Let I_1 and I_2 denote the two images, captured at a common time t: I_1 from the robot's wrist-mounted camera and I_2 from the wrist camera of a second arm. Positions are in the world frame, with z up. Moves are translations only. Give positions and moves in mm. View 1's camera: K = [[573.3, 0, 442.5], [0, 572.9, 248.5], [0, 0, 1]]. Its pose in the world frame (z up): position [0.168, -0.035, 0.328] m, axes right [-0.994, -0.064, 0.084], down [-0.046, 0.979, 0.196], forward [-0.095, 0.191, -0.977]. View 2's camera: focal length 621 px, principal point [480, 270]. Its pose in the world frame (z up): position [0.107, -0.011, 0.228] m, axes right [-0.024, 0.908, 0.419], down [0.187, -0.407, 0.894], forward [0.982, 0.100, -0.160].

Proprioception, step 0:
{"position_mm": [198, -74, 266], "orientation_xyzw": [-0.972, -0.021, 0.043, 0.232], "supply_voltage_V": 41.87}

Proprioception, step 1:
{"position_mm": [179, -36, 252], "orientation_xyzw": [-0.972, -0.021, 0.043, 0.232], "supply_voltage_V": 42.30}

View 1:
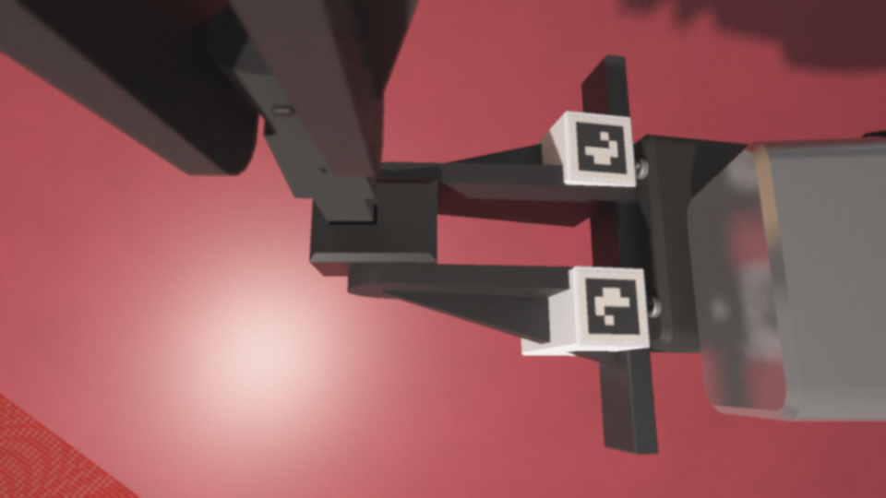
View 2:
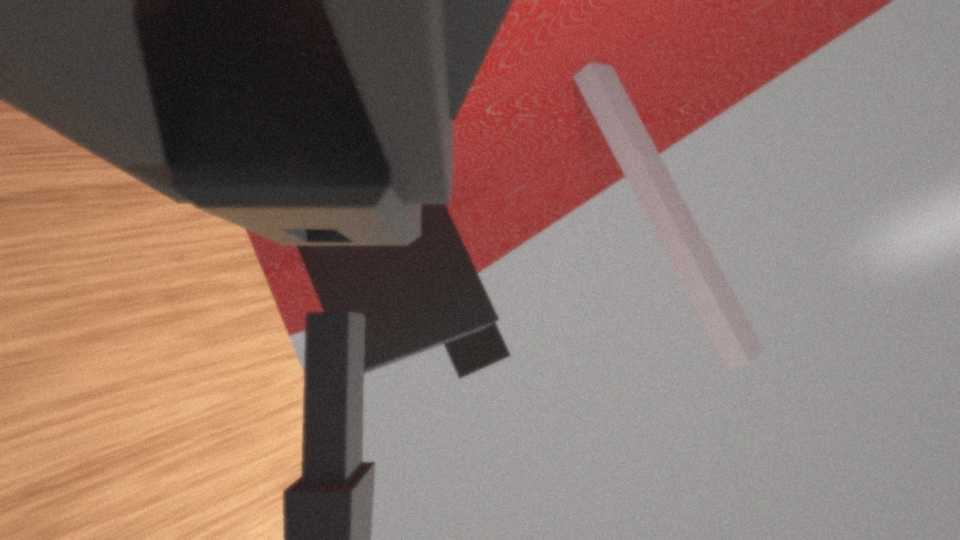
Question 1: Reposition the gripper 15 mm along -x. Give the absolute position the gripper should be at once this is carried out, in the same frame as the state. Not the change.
[164, -36, 252]

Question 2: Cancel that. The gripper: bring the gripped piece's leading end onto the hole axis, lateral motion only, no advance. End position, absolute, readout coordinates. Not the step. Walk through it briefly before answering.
Now at [179, -36, 252]
Move by [1, -2, -1]
x: 179 + 1 = 180
y: -36 - 2 = -38
z: 252 - 1 = 251
Answer: [180, -38, 251]

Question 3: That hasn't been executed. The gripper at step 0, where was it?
[198, -74, 266]

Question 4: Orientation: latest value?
[-0.972, -0.021, 0.043, 0.232]
